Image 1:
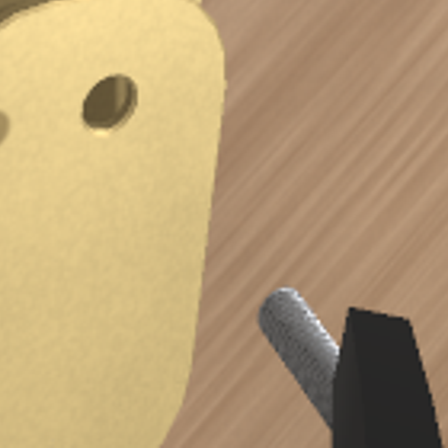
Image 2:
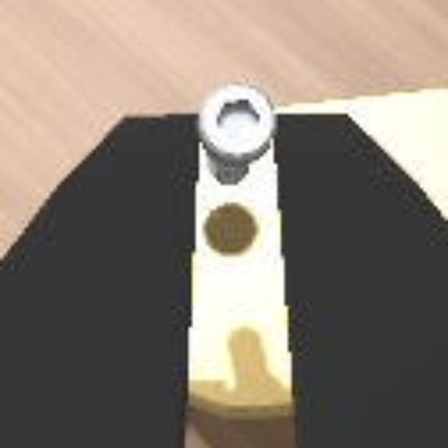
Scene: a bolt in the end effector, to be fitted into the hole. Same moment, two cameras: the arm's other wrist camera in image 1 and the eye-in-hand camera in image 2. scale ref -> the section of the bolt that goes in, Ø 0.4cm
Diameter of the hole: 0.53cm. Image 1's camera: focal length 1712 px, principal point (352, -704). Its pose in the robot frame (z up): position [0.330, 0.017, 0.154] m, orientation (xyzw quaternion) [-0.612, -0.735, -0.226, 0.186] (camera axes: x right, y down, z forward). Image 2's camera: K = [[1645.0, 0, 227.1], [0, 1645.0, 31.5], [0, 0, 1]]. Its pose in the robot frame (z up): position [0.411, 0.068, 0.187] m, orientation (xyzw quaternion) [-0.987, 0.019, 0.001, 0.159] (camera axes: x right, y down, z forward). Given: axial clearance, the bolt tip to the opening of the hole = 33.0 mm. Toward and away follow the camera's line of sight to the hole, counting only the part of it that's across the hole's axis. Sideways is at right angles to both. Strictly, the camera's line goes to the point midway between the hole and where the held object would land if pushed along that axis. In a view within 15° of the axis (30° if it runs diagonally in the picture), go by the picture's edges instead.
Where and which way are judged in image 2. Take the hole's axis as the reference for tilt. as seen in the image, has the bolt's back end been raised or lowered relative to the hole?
it's been lowered.
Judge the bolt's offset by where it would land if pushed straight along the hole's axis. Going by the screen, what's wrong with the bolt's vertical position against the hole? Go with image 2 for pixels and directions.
It's low
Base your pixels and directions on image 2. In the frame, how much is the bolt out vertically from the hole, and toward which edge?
1 mm, toward the bottom edge
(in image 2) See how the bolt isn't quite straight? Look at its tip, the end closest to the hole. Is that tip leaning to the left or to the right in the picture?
Left
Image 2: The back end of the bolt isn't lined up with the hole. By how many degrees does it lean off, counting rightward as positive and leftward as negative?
+3°
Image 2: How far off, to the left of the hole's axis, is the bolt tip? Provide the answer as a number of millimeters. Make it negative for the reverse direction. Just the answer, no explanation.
0
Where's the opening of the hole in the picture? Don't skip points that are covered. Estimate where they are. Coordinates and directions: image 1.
(109, 105)
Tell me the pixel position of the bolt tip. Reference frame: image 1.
(278, 308)
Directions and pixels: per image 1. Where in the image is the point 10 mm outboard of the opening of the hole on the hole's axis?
(156, 159)
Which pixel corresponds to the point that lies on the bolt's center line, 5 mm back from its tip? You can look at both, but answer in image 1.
(307, 350)
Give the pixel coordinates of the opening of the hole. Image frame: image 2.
(230, 229)
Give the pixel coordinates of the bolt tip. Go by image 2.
(228, 164)
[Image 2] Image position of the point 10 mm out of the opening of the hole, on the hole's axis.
(230, 210)
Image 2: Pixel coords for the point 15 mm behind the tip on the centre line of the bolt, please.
(236, 128)
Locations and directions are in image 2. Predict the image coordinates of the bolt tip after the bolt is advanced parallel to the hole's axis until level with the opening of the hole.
(230, 236)
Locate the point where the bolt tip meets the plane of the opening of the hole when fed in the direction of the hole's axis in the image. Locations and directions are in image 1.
(102, 105)
